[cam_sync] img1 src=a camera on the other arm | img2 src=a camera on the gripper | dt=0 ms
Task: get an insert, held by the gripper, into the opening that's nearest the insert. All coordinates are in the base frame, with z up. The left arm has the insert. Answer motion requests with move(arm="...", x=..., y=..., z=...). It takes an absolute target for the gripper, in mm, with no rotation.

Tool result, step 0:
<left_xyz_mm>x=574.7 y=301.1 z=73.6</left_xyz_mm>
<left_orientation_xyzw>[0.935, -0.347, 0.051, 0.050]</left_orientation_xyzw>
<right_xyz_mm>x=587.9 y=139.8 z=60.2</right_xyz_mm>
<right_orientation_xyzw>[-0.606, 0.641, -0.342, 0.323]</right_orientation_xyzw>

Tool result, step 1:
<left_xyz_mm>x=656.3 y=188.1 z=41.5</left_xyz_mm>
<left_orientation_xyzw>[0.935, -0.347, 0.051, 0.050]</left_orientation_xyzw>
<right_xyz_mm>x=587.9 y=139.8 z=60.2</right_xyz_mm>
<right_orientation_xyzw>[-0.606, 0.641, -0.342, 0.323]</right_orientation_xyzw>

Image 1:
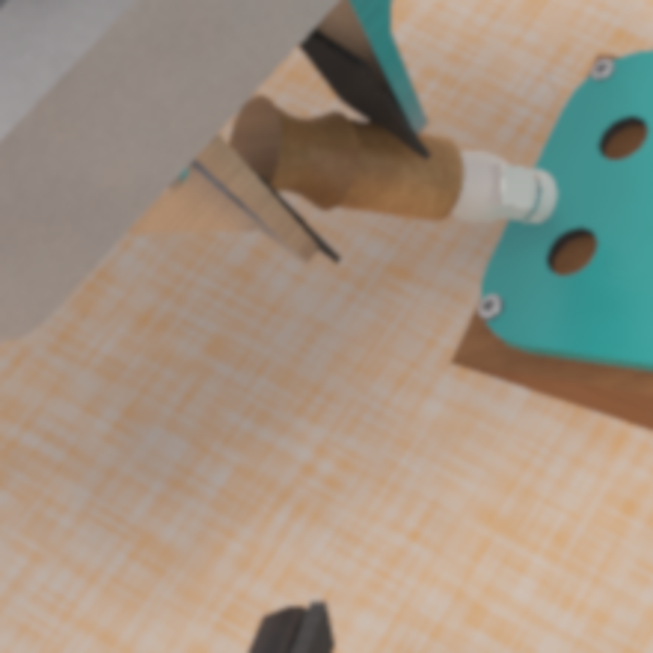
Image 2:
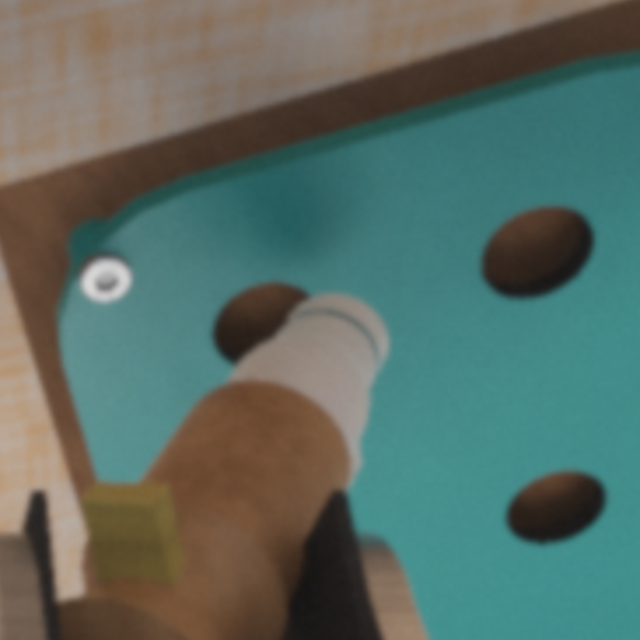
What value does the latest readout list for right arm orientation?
[-0.606, 0.641, -0.342, 0.323]

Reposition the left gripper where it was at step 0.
move(arm="left", x=574.7, y=301.1, z=73.6)
